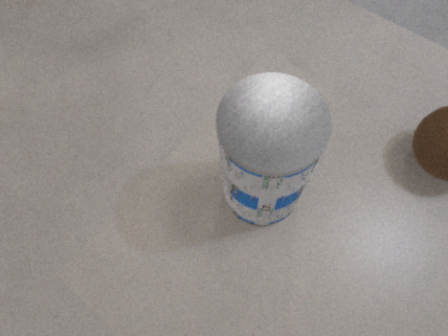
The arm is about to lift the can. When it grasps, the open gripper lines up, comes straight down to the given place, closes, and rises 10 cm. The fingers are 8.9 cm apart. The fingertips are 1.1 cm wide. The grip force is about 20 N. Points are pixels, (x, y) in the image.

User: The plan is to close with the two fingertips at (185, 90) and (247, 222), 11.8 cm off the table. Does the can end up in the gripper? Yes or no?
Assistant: No
